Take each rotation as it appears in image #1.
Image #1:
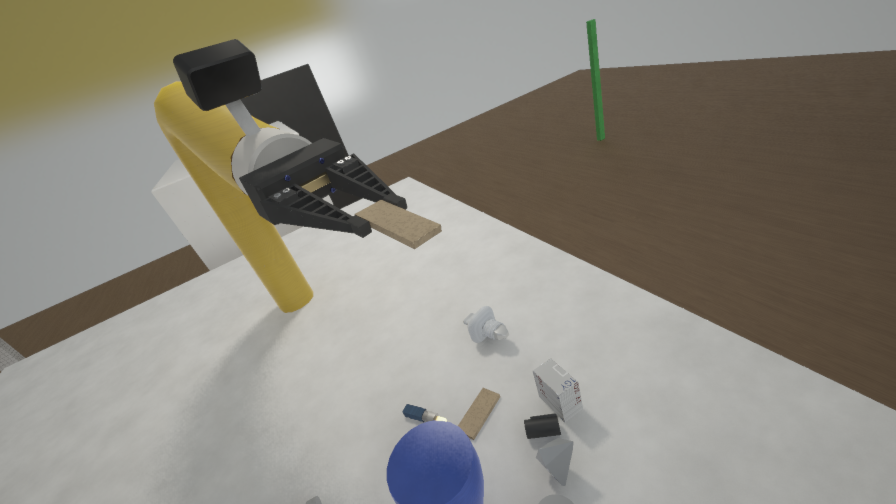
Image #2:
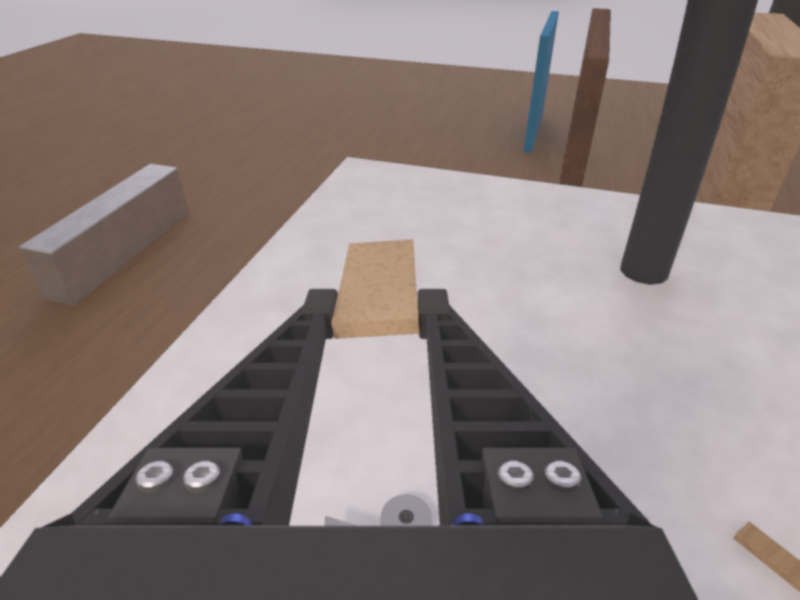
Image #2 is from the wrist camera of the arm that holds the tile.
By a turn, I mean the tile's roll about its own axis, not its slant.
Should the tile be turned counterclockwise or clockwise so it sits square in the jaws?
Counterclockwise
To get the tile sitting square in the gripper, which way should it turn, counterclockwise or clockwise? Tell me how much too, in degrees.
Counterclockwise, 4°
